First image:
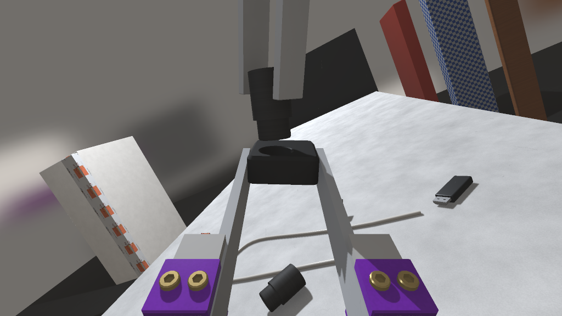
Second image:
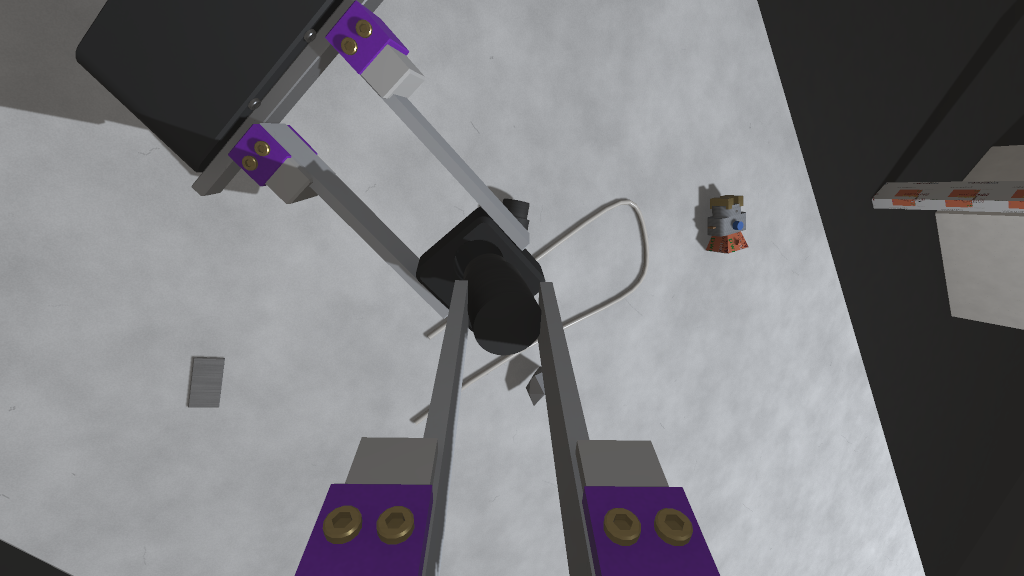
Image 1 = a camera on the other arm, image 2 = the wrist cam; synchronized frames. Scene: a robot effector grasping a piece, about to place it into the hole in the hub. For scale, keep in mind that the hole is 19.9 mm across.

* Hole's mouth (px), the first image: [276, 150]
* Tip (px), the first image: [274, 138]
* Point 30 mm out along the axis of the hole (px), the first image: [276, 98]
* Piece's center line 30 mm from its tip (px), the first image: [269, 87]
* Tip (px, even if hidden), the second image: [487, 275]
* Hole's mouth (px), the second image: [478, 263]
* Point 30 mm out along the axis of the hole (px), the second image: [479, 296]
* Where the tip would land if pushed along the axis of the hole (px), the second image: [487, 268]
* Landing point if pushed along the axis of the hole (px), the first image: [274, 148]
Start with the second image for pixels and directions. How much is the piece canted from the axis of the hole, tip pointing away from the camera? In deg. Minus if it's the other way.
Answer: -1
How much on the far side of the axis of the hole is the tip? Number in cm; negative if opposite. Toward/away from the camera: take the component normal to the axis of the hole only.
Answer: 0.28
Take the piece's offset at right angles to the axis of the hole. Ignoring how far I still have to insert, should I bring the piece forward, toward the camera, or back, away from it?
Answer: I should bring it forward.
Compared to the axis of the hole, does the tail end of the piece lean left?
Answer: No
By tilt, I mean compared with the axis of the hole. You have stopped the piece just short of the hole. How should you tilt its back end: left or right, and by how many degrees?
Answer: Left, 9°
